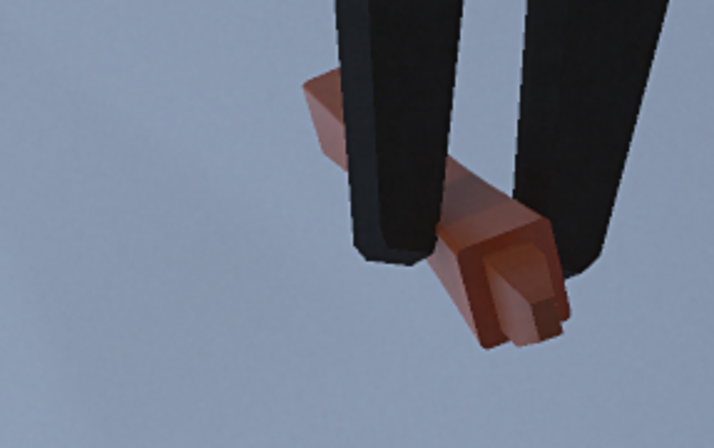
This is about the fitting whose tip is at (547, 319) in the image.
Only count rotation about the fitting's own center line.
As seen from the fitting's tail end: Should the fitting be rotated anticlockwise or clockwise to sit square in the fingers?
anticlockwise
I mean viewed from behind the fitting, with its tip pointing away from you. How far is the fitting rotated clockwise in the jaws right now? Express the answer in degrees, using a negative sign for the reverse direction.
31.4
